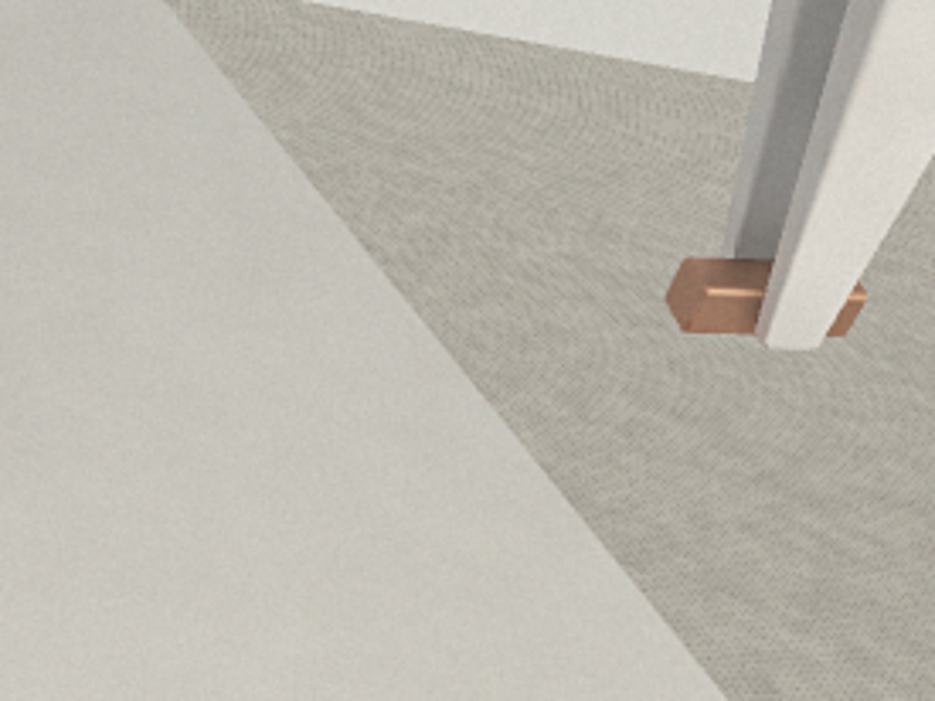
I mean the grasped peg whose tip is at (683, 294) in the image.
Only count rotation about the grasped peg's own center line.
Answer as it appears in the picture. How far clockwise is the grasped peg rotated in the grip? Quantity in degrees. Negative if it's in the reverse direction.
14
